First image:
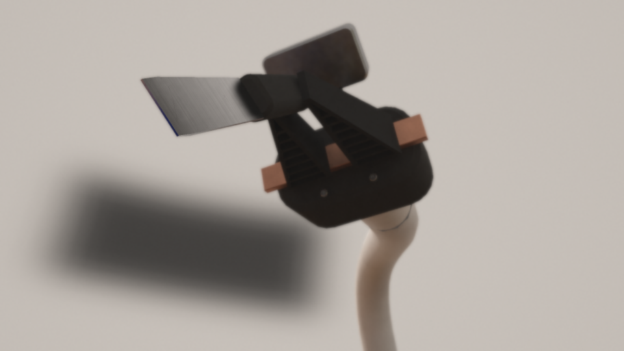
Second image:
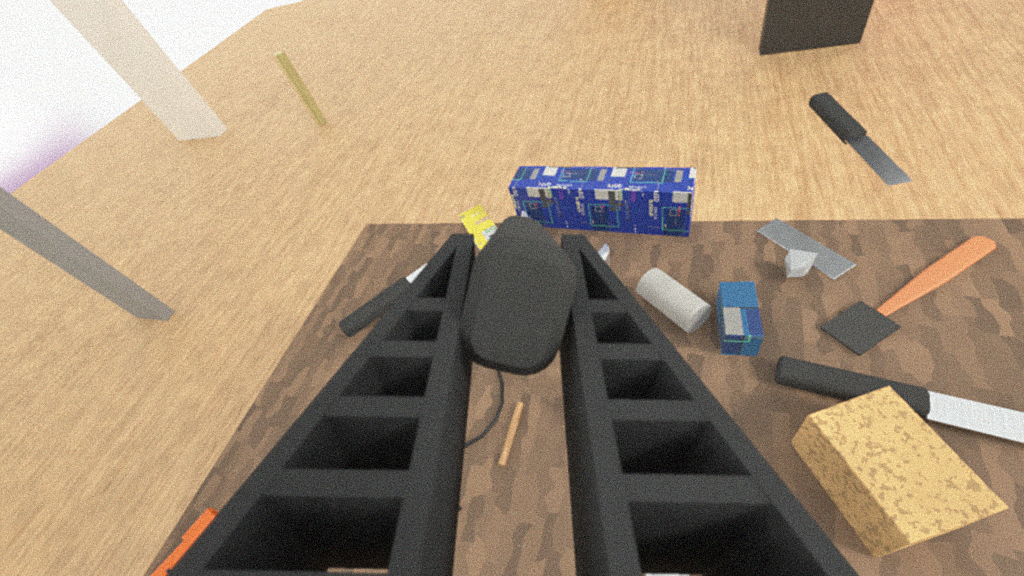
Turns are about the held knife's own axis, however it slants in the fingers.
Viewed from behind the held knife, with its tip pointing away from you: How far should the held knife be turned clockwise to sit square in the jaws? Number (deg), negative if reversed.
-13

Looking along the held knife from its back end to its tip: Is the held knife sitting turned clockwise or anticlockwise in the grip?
clockwise

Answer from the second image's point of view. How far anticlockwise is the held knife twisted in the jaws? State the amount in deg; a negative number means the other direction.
-13

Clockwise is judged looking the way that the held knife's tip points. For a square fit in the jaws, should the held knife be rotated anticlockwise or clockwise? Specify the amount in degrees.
13° anticlockwise
